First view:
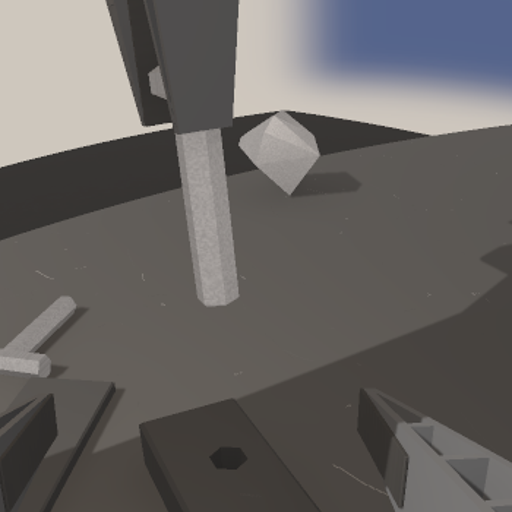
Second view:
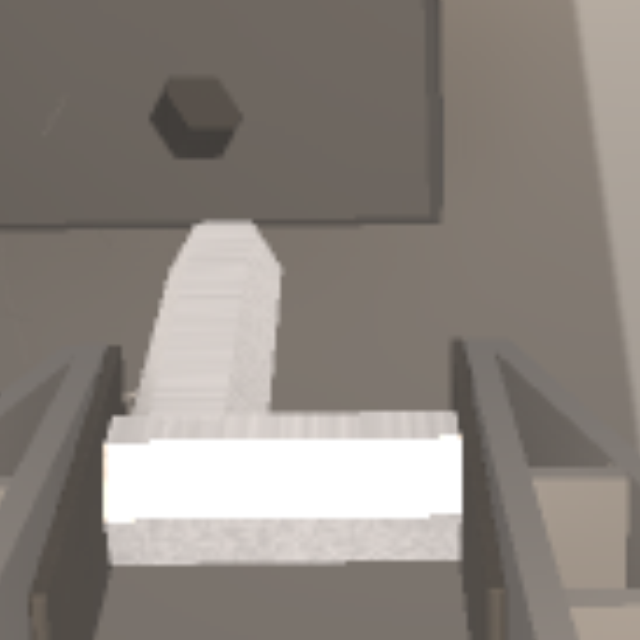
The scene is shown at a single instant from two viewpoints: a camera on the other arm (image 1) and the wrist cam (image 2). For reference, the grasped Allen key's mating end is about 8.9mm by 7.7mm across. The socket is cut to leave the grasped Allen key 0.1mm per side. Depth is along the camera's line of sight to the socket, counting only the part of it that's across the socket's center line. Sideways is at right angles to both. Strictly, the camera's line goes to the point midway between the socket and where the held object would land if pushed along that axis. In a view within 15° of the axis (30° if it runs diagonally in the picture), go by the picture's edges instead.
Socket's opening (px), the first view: (228, 457)
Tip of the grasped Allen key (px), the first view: (218, 299)
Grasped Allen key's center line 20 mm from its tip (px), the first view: (207, 208)
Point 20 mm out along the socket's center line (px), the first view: (225, 387)
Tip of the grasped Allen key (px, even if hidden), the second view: (226, 267)
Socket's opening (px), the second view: (195, 118)
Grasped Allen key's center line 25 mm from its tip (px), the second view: (207, 371)
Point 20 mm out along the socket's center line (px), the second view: (165, 178)
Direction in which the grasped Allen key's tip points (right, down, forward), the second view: [0.00, -0.31, 0.95]
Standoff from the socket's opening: 37.2 mm
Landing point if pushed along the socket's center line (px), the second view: (272, 140)
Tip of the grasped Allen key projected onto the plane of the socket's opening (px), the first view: (225, 437)
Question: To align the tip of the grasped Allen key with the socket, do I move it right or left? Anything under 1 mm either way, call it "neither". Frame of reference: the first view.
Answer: neither
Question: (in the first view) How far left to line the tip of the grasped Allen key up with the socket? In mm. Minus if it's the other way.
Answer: -0.5
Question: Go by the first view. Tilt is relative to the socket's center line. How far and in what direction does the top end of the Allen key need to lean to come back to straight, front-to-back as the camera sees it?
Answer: 3° toward the camera
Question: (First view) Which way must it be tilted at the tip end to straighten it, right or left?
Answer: left
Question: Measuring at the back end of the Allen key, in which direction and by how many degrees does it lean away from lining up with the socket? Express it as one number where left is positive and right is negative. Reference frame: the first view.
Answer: +4°
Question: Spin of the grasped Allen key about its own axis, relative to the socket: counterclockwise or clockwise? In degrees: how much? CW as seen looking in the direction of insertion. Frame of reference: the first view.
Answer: 1° clockwise
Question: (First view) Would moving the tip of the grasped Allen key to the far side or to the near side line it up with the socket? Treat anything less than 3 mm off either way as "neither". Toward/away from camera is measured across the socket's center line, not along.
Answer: Near side
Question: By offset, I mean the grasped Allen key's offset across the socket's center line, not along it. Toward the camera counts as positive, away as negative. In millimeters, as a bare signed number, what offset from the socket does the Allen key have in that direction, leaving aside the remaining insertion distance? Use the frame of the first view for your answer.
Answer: -7.7
